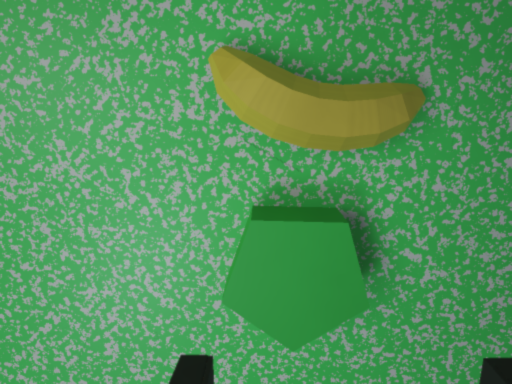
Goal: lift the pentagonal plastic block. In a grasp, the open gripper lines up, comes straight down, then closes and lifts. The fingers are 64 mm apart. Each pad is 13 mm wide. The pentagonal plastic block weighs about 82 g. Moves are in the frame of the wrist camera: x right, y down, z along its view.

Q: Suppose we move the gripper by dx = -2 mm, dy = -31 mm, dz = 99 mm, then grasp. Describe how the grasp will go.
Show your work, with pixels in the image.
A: Open fingertips: (232, 218) and (354, 218)
Their height above the table: 5 mm
Way in: clear.
The fingers overlap it by 21 mm from their tips.
Width at the pads: 51 mm
Once gripped, the pads press on it about 20° from head-on.
Weight: about 82 g
Center of mass: (294, 270), 28 mm horizontally from the middle of where it's gripped
The pads can hold that.
Answer: It's held firmly, and lifts cleanly.
